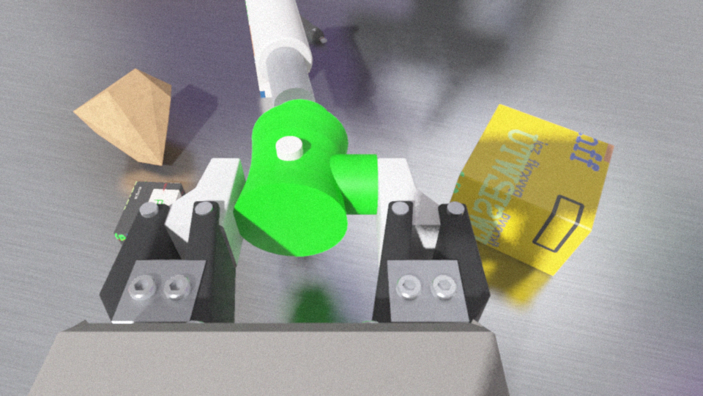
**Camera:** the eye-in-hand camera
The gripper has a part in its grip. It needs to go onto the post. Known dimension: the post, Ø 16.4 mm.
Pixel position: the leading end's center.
(302, 125)

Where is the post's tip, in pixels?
(294, 105)

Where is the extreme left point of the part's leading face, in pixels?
(272, 128)

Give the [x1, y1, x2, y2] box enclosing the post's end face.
[273, 87, 315, 121]

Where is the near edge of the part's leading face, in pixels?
(297, 99)

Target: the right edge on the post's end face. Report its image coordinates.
(315, 100)

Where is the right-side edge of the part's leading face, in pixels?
(333, 122)

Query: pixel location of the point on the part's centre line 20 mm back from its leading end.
(298, 161)

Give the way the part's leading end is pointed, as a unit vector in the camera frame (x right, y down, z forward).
[0.00, -0.74, 0.68]

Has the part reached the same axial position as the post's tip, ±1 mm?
No

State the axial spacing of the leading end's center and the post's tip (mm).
11.0

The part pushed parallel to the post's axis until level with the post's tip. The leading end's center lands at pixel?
(298, 106)

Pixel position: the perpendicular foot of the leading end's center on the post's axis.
(299, 123)

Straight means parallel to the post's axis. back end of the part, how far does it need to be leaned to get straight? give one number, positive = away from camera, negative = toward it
+6°

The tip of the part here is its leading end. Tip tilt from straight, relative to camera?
6° away from the camera.

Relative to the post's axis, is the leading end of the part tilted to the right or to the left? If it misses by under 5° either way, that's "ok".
Right

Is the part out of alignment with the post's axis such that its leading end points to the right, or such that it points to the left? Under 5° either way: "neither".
Right

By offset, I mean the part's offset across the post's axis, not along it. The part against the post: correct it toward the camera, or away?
toward the camera

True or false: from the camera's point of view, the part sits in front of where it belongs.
False
